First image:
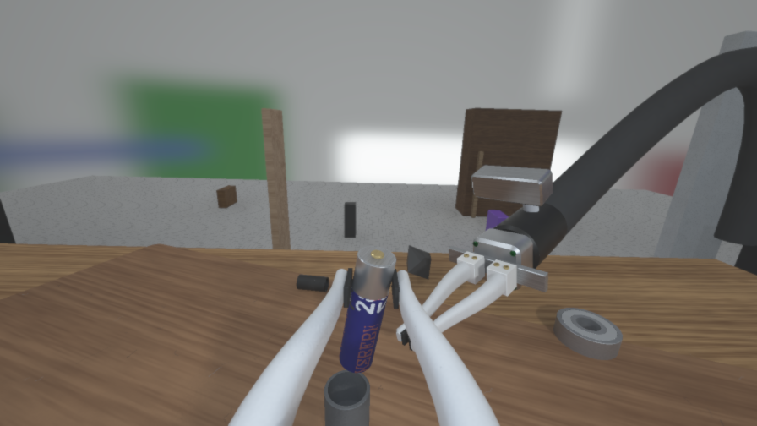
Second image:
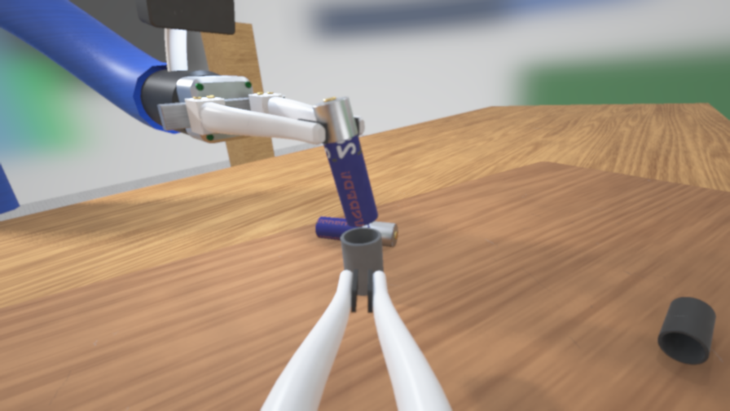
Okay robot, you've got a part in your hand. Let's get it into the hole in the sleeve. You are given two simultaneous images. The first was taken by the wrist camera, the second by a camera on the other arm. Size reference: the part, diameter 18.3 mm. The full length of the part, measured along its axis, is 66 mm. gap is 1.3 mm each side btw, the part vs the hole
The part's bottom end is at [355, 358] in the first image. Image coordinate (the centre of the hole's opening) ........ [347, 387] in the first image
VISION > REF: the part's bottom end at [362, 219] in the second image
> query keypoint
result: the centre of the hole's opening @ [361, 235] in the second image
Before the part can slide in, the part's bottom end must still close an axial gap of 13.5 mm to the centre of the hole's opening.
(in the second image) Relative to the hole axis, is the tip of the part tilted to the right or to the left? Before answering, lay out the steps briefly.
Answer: Tip at [362, 219]
50 mm back along its center line: [338, 131]
If it were straight, that would be at [355, 128]
The difference has a component of 16.9 px to the left
At about 2.0 px/mm, that's 16.9 / 2.0 = 8.4 mm
Its rear end leans asin(8.4 / 50) = 10° that way, so its tip points to the right
Answer: right
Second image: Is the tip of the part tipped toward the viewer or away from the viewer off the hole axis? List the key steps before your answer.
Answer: If it were straight, the part would be seen about 67° from end-on
It's seen about 64° from end-on
Its rear end leans 67 - 64 = 3° toward the viewer, so its tip points away from the viewer
Answer: away
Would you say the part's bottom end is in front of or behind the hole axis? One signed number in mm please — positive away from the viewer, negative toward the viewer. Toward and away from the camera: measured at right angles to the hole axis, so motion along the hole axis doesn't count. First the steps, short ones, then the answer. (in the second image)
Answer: The second image: tip at [362, 219], hole at [361, 235]
The first image: tip at [355, 358], hole at [347, 387]
Let g be the gap along the axis, d the offset away from the second image's camera, and s the offset to the right in the second image
s ≈ 1.7 mm
In the second image it looks 9.0 mm out along the axis: 0.9 g + 0.44 d = 9.0
In the first image it looks 13.3 mm out along the axis: 0.67 g - 0.46 d + 0.58 s = 13.3
Solving: g = 13.5 mm, d = -7.1 mm
Answer: -7.1
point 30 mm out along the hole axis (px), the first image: [347, 341]
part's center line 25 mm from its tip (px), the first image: [363, 322]
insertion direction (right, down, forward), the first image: [-0.03, 0.96, 0.28]
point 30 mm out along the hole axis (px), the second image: [357, 187]
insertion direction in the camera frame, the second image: [0.06, 0.94, 0.35]
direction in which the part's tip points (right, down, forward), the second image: [0.23, 0.89, 0.39]
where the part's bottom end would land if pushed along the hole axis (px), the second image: [364, 240]
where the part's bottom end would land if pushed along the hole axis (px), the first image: [355, 378]
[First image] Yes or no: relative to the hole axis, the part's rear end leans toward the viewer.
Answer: yes
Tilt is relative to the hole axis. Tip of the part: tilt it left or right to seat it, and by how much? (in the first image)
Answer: Right by 8°
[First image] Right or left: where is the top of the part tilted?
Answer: right
